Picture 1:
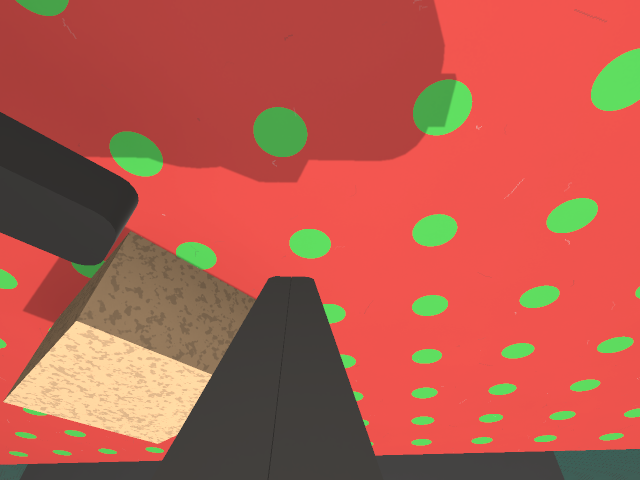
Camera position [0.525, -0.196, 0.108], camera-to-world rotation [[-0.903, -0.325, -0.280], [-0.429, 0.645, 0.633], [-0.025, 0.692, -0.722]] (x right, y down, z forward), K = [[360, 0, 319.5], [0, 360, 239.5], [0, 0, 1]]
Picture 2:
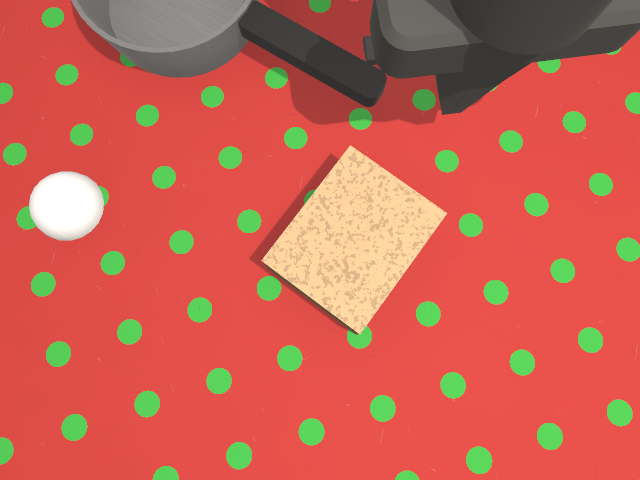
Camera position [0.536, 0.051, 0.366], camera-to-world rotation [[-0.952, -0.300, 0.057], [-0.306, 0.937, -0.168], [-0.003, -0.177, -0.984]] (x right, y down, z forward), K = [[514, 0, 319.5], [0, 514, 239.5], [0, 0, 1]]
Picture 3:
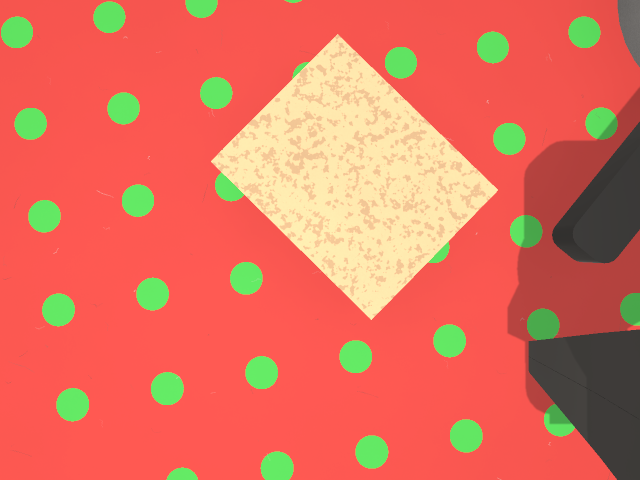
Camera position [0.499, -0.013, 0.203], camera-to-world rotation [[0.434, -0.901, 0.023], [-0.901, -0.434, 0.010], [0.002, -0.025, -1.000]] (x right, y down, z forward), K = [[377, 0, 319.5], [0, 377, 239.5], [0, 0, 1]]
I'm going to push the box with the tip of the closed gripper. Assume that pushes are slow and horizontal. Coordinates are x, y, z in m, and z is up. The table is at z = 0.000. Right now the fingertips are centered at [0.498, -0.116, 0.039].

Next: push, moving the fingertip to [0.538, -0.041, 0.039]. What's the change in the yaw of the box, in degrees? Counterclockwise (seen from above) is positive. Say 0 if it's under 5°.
12

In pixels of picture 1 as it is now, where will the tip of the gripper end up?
[128, 360]

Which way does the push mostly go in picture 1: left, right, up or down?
left

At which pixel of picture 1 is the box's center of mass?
[146, 353]

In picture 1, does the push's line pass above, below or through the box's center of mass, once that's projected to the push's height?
Above it

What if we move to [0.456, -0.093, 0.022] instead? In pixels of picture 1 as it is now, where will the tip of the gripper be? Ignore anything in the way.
[368, 312]

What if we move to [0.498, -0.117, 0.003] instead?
[300, 205]
